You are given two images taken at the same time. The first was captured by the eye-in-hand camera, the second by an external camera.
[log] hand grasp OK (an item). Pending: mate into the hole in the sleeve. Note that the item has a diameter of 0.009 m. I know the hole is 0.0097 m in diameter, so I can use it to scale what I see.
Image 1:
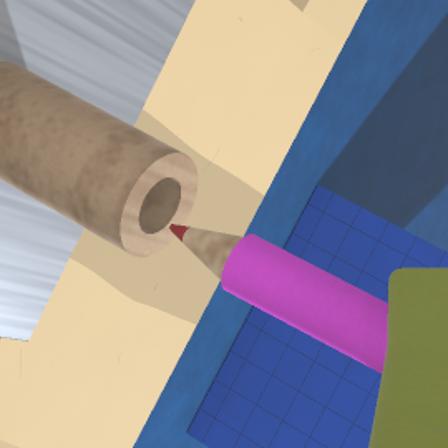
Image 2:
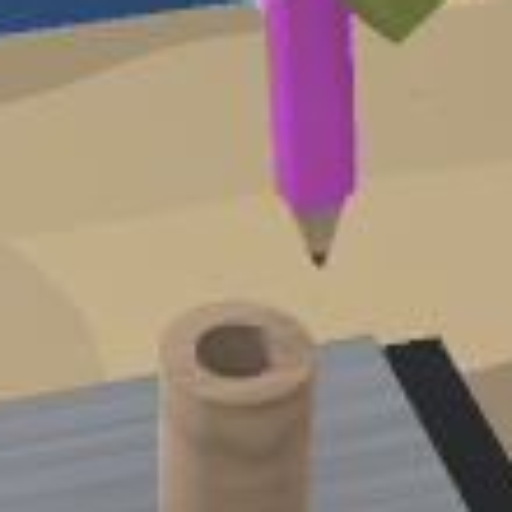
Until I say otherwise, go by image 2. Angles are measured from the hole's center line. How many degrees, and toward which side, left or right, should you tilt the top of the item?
4 degrees, right
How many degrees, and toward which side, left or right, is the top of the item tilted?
4 degrees, left
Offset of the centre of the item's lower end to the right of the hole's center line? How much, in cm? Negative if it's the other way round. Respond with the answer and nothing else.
0.9
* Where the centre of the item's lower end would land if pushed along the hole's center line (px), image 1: x=123, y=199
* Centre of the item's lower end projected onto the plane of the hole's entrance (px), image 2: x=316, y=329
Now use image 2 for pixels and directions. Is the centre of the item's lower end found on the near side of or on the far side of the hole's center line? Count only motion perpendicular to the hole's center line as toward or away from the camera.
Far side
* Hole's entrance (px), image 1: x=160, y=205
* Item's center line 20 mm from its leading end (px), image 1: x=285, y=286
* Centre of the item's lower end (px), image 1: x=171, y=226
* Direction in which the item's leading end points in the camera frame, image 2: [0.12, 0.76, 0.64]
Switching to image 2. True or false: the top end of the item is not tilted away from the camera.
True
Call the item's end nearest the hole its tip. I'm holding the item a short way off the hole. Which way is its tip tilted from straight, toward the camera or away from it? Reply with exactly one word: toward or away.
away
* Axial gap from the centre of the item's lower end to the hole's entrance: 0.9 cm
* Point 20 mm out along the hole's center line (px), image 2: x=241, y=211
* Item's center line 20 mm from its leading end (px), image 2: x=312, y=126
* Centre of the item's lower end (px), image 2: x=319, y=265
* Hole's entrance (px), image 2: x=237, y=350
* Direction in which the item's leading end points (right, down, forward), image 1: [-0.86, -0.45, 0.25]
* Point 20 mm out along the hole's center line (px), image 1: x=261, y=262
